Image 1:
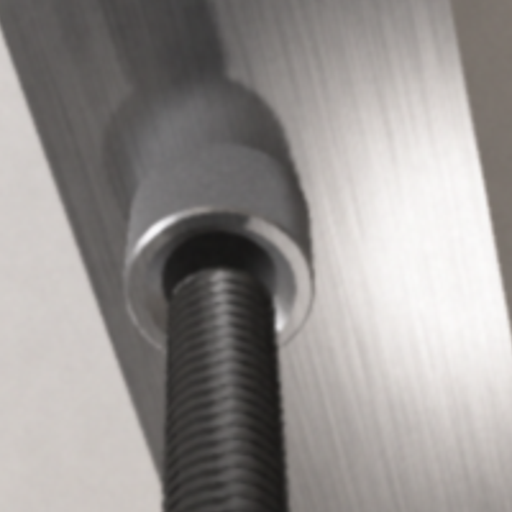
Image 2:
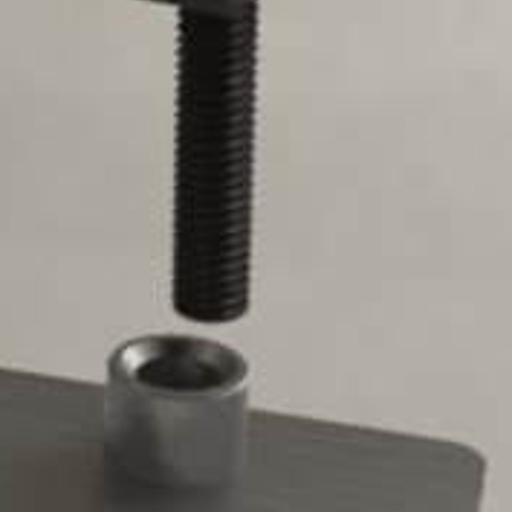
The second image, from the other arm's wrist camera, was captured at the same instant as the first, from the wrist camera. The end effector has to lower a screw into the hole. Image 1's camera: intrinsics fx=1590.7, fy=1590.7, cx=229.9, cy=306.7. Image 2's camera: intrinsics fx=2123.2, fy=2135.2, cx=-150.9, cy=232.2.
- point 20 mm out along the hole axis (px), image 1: (218, 419)
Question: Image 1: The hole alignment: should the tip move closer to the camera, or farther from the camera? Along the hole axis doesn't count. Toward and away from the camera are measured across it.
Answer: farther
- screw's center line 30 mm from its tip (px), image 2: (215, 81)
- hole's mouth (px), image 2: (179, 364)
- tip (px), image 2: (210, 308)
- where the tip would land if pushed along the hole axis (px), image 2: (205, 372)
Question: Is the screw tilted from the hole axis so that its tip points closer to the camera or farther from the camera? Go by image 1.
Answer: closer
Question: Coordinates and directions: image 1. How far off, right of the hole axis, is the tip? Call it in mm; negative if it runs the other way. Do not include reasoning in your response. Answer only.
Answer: 0.2
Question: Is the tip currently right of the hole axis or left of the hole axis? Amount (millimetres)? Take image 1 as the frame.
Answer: right, 0.2 mm
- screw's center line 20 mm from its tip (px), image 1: (224, 459)
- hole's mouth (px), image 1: (219, 290)
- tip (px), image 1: (221, 310)
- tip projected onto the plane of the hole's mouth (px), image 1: (222, 257)
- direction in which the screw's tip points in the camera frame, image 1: [-0.02, -0.59, 0.81]
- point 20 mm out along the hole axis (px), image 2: (189, 220)
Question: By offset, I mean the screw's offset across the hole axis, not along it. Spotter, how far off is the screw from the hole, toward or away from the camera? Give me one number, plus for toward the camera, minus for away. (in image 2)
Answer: +1.8 mm
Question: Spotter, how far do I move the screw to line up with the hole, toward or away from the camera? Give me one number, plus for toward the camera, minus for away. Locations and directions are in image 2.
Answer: -1.8 mm
